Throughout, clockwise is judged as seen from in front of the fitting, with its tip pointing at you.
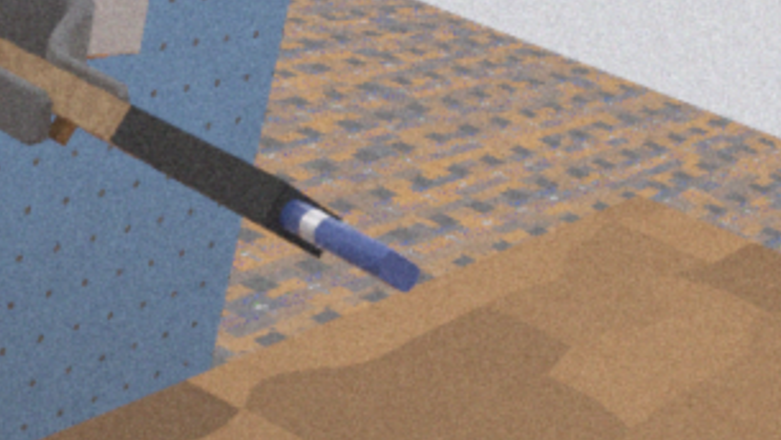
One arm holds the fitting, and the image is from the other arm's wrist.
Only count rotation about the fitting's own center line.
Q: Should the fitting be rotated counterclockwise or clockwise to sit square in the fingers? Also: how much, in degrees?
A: 29° counterclockwise
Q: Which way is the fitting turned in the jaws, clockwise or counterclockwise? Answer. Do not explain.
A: clockwise
